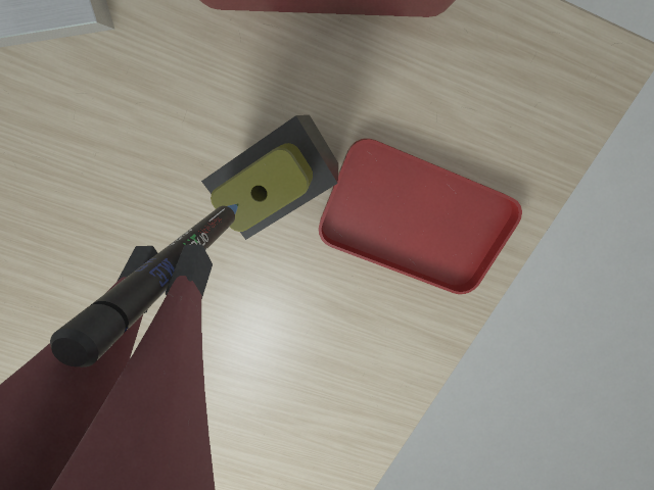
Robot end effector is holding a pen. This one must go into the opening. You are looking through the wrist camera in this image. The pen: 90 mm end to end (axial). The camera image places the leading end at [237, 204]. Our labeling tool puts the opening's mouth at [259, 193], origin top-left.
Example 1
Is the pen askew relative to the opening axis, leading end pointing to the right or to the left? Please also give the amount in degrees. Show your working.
Leading end at [237, 204]
50 mm back along its center line: [183, 252]
If it were straight, that would be at [183, 252]
The difference has a component of 0.0 px to the left
At about 3.7 px/mm, that's 0.0 / 3.7 = 0.0 mm
Its back end leans asin(0.0 / 50) = 0° that way
Answer: 0 degrees
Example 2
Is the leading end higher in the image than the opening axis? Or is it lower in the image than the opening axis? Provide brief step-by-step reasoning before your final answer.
Leading end at [237, 204], opening at [259, 193]
Gap along the axis ≈ 35.1 mm
Pushed straight in, it lands at [257, 186]
Its miss has a component of 6.7 px toward the top of the picture
Scale that way ≈ 1.96 px/mm
Offset = 6.7 / 1.96 = 3.4 mm
Answer: Higher
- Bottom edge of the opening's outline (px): [259, 201]
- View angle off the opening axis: 19 degrees
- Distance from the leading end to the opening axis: 3.4 mm
